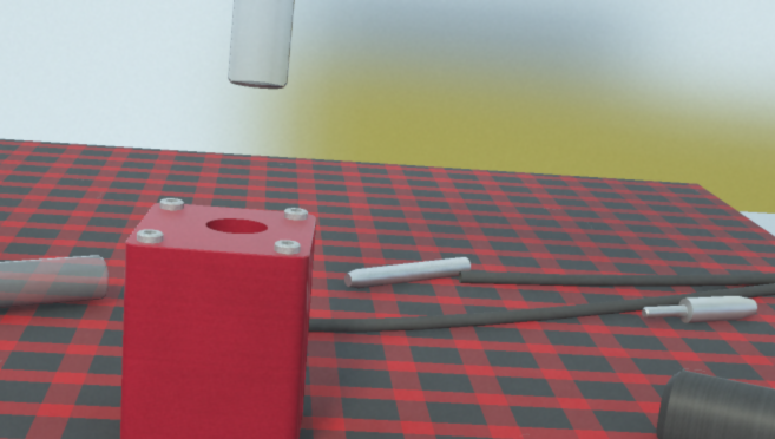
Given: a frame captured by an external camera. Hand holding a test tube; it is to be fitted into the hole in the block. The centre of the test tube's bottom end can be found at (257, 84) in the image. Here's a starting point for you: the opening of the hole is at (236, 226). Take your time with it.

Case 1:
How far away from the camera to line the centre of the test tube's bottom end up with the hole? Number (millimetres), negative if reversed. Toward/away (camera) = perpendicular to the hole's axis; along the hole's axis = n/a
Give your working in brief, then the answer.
Tip at (257, 84), hole at (236, 226)
Gap along the axis ≈ 36.1 mm
Pushed straight in, it lands at (249, 224)
Its miss has a component of 2.4 px farther from the camera
Scale that way ≈ 0.94 px/mm
Offset = 2.4 / 0.94 = 2.6 mm
Answer: -2.6
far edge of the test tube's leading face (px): (257, 81)
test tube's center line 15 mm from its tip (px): (262, 24)
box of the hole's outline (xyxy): [205, 218, 268, 233]
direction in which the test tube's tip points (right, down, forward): [-0.10, 0.96, 0.26]
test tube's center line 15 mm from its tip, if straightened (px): (260, 24)
